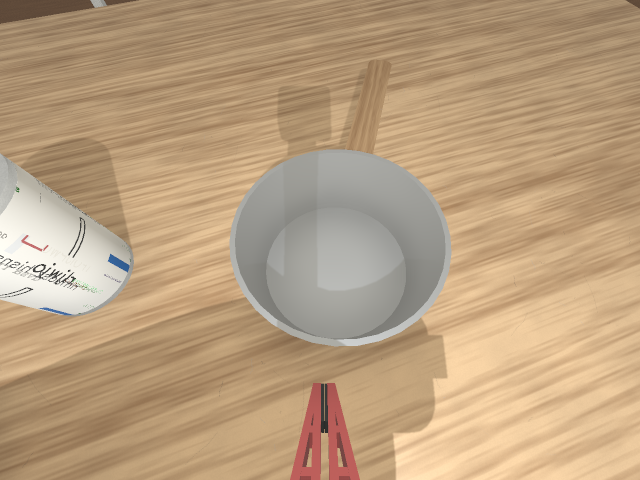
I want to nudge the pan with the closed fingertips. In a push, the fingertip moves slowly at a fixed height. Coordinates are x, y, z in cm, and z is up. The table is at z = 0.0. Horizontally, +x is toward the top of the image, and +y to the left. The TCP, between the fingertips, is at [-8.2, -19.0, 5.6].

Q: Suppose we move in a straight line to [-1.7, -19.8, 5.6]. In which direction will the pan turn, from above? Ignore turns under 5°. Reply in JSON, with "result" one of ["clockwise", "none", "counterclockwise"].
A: {"result": "none"}
